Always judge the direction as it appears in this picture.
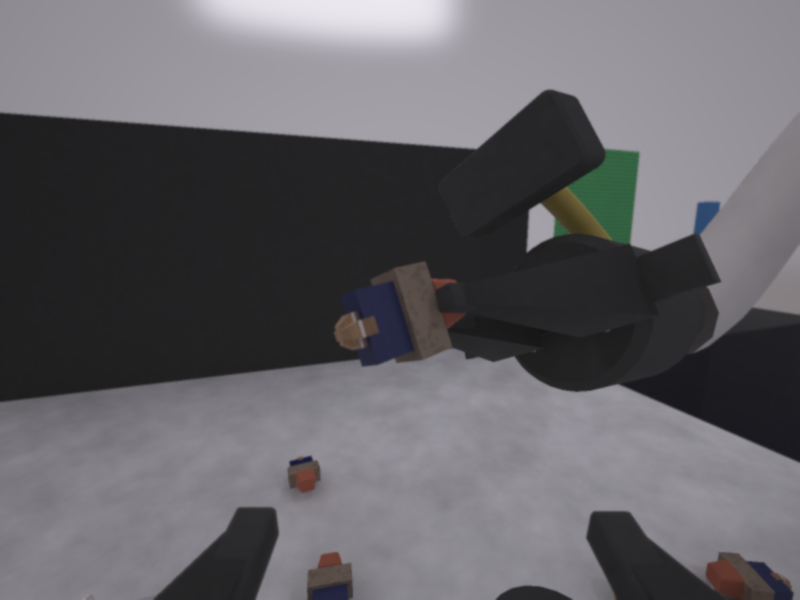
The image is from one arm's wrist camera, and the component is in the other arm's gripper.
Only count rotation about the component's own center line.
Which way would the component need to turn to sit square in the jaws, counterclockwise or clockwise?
Counterclockwise
